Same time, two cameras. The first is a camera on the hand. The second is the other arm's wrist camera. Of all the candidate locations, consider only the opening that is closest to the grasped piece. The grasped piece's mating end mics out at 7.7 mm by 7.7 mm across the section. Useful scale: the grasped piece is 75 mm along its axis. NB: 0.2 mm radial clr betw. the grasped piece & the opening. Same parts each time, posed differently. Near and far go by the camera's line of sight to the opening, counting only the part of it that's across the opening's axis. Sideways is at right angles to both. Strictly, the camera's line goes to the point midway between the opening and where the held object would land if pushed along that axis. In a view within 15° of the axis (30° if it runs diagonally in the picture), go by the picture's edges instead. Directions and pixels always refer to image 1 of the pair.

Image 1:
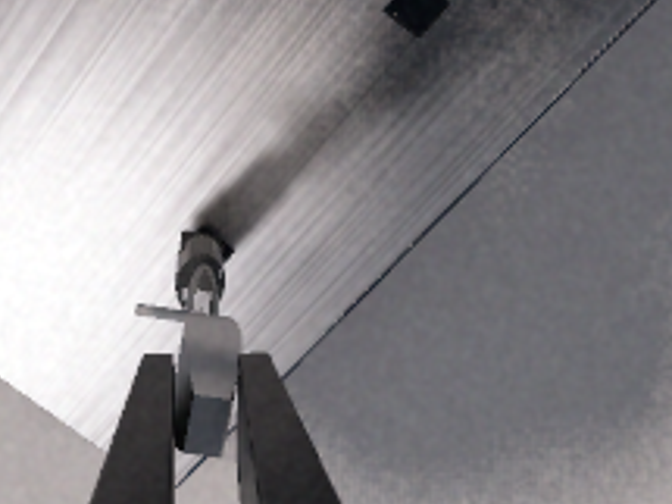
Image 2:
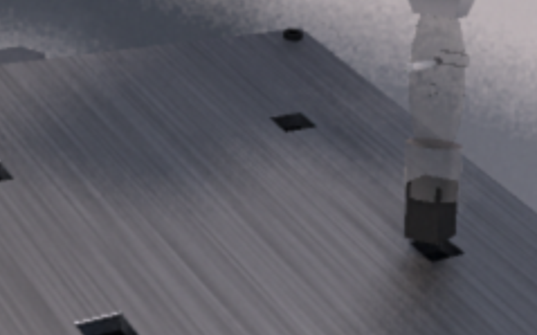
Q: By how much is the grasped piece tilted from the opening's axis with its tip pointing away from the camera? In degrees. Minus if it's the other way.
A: 11
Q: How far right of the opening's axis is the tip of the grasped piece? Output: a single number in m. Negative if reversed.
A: -0.0015
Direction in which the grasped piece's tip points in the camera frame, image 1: [0.00, -0.36, 0.93]
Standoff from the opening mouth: 0.0027 m

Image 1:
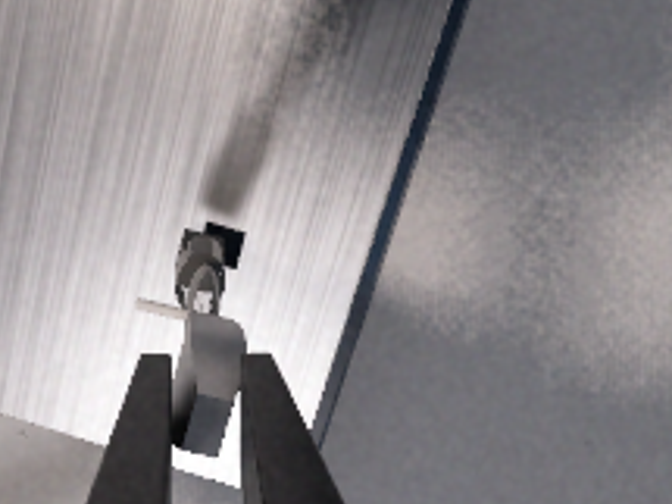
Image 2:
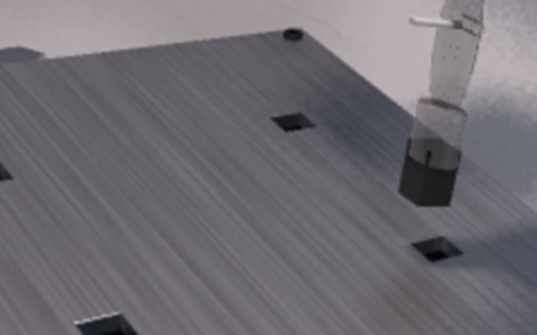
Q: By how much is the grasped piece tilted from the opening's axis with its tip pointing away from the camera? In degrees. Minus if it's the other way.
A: 7
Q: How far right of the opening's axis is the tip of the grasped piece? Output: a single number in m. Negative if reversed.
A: -0.0035
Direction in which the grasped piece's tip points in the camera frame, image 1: [0.00, -0.36, 0.93]
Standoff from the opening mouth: 0.0109 m

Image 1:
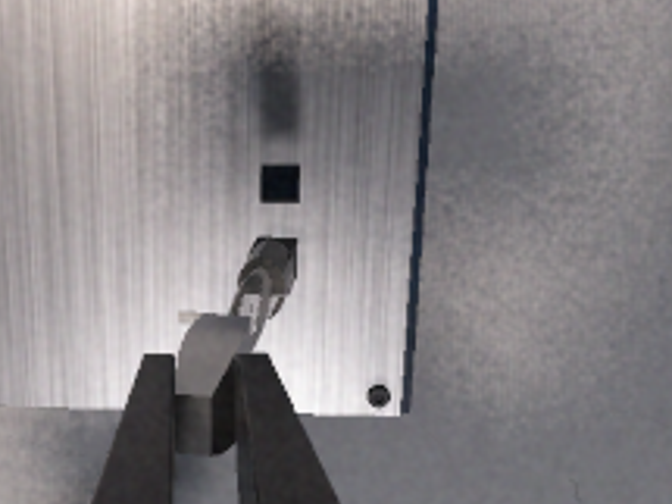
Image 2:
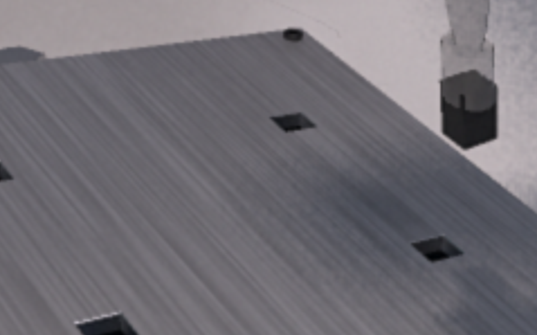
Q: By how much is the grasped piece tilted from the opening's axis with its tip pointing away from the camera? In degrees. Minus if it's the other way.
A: 1
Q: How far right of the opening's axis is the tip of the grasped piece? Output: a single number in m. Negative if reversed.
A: -0.0006
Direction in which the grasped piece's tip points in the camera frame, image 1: [0.23, -0.34, 0.91]
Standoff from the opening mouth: 0.0289 m

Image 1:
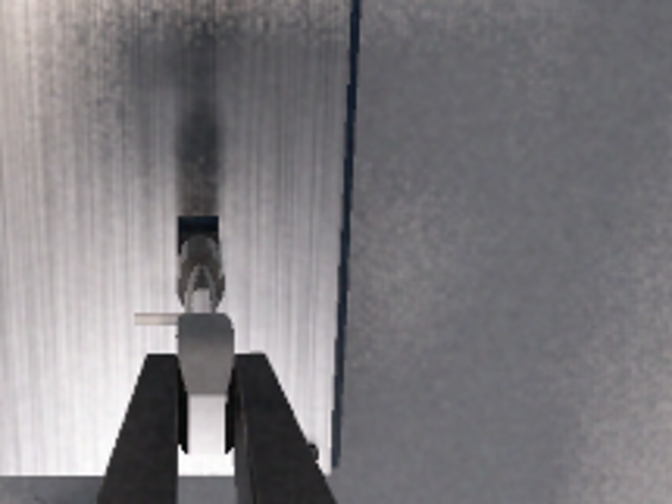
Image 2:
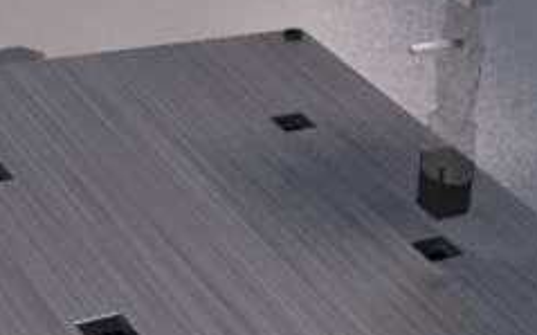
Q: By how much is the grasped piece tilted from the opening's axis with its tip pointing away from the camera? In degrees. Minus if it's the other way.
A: 0
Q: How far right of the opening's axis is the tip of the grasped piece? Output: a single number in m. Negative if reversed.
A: 0.0000
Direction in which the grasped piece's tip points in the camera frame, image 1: [0.00, -0.36, 0.93]
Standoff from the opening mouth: 0.0092 m

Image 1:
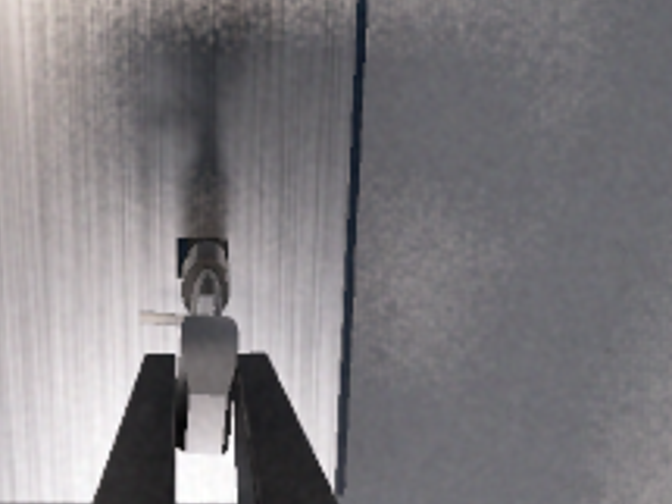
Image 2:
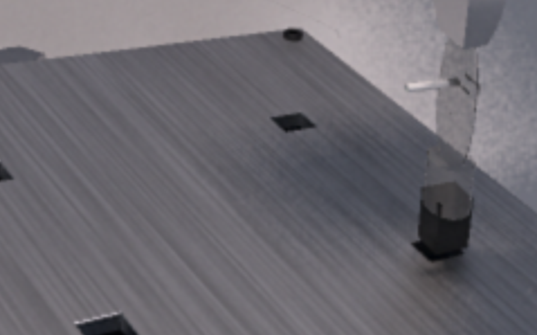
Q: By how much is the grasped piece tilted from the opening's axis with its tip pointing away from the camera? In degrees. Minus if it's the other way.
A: 1
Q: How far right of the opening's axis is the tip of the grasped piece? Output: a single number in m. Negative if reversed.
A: 0.0015
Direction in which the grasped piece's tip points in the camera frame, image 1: [0.02, -0.34, 0.94]
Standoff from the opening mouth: 0.0007 m

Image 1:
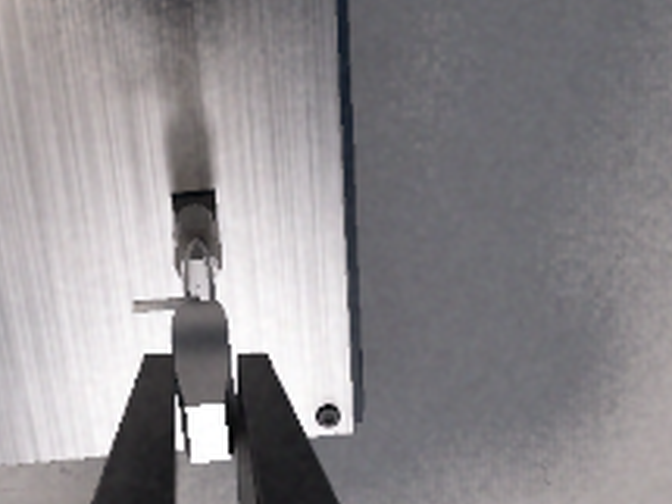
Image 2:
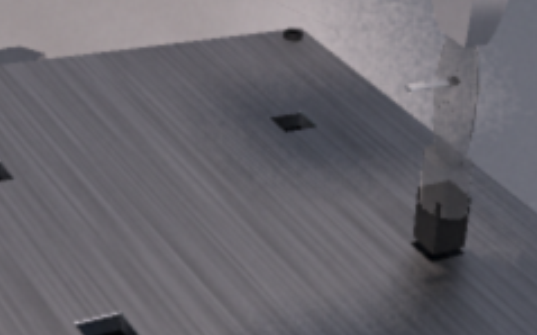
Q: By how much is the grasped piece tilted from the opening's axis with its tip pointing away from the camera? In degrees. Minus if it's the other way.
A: 0
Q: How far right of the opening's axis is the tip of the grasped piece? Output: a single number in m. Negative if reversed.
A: 0.0000
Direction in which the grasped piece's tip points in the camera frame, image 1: [-0.01, -0.46, 0.89]
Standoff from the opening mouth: 0.0016 m
